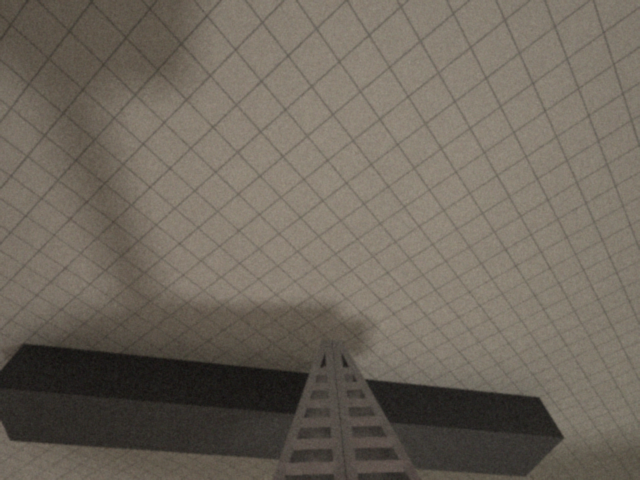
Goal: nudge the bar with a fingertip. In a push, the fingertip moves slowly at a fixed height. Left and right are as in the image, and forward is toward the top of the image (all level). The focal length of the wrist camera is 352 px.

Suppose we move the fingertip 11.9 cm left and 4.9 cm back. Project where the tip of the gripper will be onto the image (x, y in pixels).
[70, 424]

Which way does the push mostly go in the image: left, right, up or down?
left

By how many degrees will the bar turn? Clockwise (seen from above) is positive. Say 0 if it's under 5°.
-13
